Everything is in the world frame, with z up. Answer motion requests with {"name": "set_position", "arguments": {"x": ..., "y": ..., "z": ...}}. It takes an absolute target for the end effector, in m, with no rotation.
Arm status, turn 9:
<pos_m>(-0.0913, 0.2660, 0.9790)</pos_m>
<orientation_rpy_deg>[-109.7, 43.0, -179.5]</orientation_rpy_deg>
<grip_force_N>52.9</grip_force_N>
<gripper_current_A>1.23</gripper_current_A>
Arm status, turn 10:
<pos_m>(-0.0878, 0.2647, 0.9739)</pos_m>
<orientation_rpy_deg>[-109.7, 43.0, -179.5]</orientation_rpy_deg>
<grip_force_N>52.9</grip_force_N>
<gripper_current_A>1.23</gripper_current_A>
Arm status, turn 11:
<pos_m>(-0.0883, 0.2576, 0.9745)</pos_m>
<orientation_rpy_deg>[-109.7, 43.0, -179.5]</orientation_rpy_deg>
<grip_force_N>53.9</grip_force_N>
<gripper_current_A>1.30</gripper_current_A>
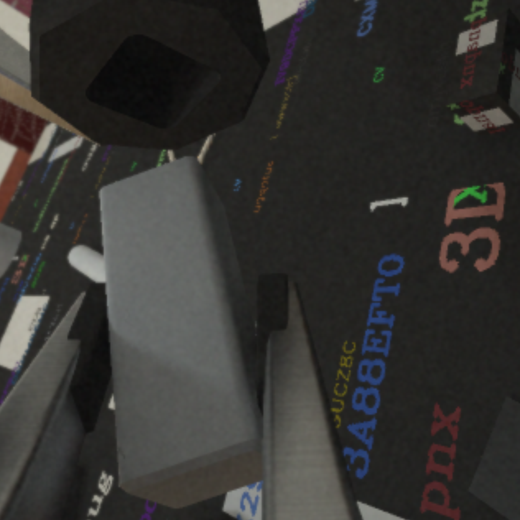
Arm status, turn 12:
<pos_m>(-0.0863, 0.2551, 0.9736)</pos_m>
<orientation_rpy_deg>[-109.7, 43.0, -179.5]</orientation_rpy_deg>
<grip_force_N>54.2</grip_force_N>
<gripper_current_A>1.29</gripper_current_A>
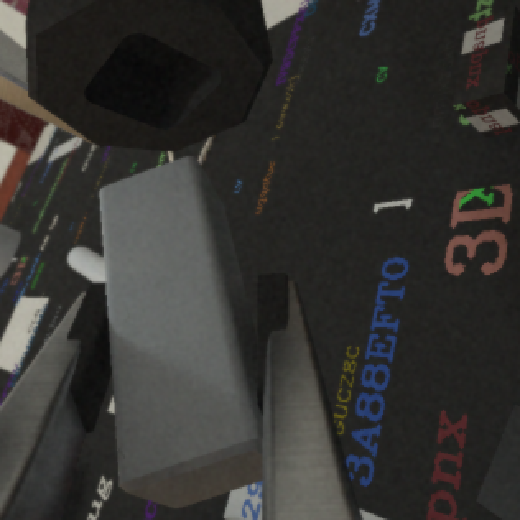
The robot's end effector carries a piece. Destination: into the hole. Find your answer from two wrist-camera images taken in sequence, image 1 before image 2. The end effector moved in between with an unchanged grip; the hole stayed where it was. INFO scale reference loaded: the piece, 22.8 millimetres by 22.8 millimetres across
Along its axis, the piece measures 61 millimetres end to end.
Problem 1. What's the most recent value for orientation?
[-109.7, 43.0, -179.5]
